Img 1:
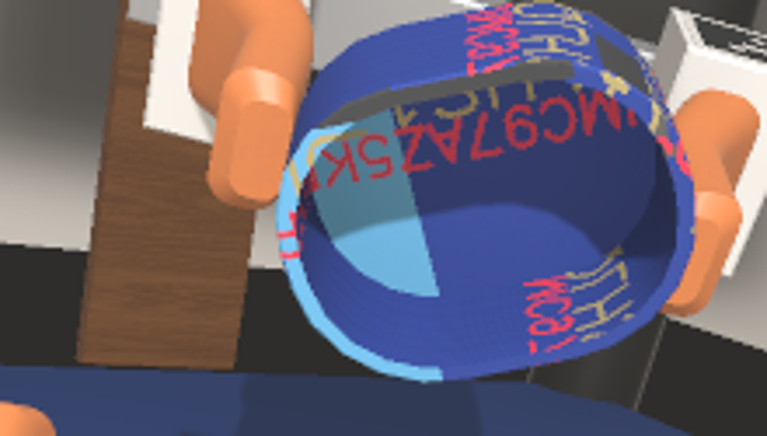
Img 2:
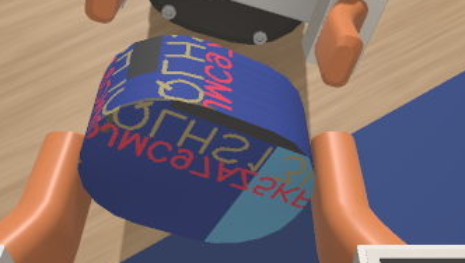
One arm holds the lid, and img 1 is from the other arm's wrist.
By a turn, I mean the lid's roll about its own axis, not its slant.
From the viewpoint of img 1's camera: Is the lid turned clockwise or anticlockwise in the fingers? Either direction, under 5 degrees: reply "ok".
anticlockwise

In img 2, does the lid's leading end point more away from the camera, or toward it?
away
